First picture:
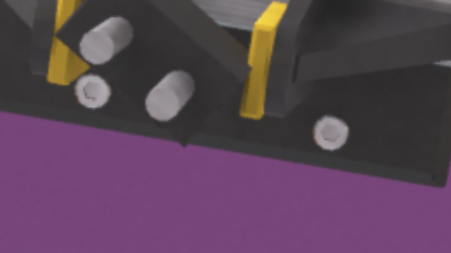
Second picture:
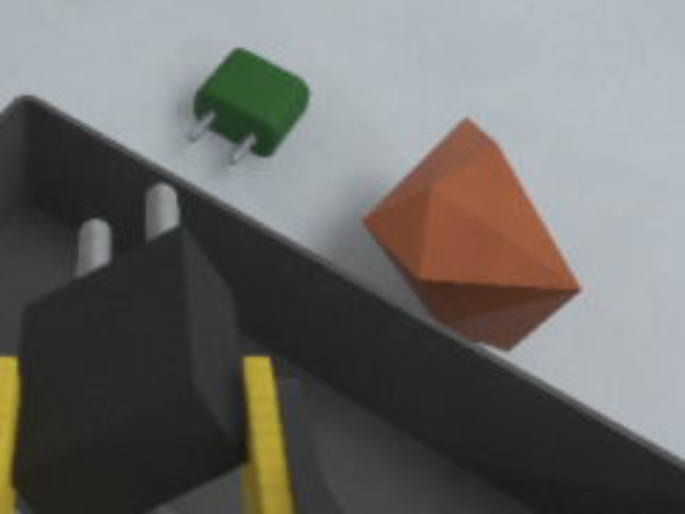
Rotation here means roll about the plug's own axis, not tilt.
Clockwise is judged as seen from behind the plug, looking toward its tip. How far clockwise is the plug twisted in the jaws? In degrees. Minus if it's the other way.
-32

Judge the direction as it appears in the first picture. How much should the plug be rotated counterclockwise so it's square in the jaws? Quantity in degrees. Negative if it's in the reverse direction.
+32

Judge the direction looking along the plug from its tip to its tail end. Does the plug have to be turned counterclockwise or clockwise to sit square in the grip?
Counterclockwise

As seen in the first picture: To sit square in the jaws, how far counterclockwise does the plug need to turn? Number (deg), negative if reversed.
+32

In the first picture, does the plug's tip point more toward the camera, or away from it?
Toward
